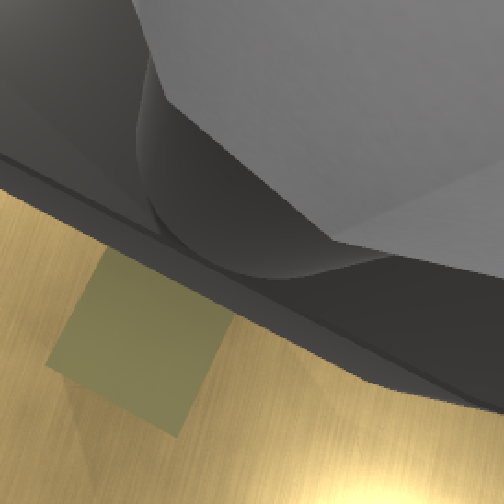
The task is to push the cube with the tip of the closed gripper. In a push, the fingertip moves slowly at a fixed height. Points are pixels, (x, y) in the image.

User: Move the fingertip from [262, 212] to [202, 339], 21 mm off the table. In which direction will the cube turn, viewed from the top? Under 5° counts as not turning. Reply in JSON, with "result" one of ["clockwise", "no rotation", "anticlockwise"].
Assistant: {"result": "clockwise"}
